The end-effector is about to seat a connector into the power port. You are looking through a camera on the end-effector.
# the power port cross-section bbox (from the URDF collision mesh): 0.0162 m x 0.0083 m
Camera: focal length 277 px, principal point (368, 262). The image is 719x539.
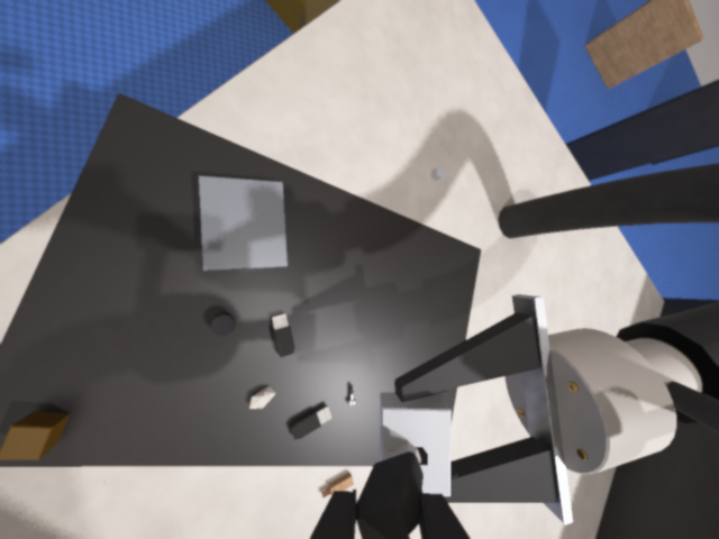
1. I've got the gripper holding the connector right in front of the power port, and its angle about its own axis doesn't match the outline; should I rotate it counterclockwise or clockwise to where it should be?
Rotate it 25° clockwise.
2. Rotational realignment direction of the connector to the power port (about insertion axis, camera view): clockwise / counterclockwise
clockwise
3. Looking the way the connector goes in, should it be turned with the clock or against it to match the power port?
With it
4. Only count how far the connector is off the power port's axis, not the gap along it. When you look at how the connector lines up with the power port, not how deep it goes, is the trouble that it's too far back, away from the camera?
No
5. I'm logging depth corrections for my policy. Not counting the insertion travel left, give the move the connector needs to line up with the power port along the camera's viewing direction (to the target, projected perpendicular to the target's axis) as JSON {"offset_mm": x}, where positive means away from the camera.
{"offset_mm": 2}
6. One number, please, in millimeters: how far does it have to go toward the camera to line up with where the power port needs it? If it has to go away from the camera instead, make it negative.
-2 mm
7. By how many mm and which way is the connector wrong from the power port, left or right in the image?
4 mm left
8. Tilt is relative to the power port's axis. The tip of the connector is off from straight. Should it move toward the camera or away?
toward
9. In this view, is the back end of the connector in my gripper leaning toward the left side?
Yes
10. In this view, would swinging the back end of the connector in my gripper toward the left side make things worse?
Yes
